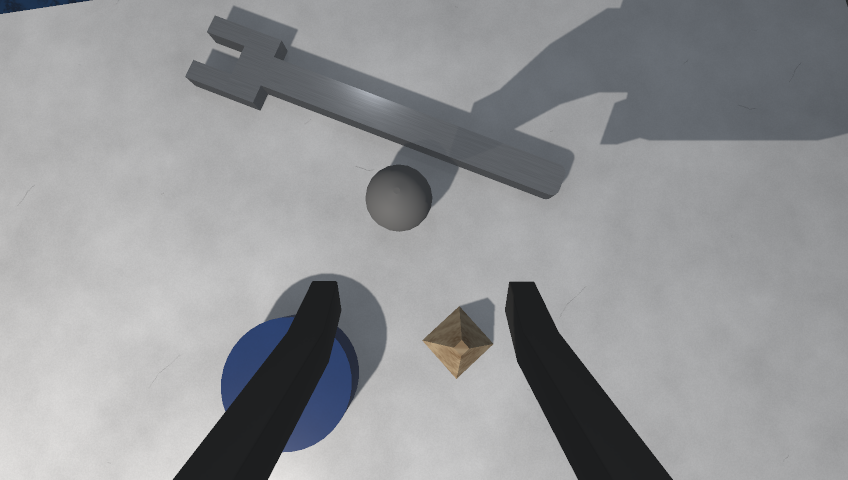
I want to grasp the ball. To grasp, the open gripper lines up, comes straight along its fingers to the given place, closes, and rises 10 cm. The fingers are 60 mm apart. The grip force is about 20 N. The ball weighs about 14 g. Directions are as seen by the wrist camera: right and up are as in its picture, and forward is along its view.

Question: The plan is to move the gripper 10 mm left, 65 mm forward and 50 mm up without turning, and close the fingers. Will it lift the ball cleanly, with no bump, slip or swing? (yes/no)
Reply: yes

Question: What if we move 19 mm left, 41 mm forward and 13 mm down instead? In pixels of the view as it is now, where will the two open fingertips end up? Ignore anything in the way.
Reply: [315, 312] and [446, 312]

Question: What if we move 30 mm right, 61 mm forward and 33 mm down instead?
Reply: [422, 344] and [540, 344]

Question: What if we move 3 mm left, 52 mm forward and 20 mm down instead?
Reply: [355, 321] and [478, 321]

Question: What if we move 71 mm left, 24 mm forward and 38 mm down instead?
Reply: [182, 378] and [325, 378]
